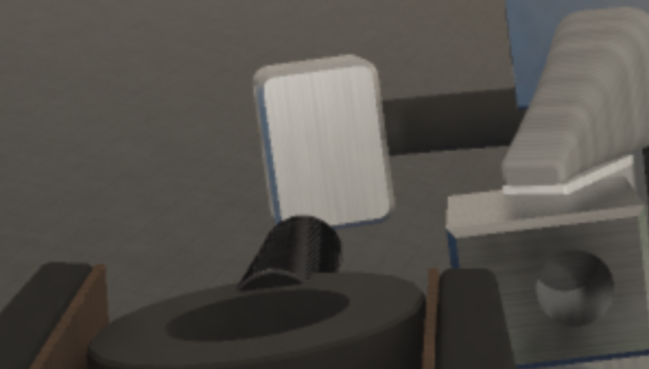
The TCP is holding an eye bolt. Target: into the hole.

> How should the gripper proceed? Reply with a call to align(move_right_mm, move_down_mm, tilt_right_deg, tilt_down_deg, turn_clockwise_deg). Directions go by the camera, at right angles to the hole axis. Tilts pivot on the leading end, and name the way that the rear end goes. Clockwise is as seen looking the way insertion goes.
align(29.0, 9.7, -1, 0, 0)
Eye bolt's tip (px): (303, 252)
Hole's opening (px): (575, 288)
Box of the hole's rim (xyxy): [536, 250, 614, 326]
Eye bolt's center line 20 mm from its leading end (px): (281, 301)
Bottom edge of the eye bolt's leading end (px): (304, 289)
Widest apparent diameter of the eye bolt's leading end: 77 px
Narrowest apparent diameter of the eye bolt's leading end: 75 px
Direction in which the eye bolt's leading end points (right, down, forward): [-0.01, -0.12, 0.99]
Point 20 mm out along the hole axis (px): (590, 333)
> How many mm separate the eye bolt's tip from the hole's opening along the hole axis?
Hard to tell from nearly end-on: probably 13 to 31 mm. A look from the side would help.
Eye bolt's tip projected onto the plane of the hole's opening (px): (327, 207)
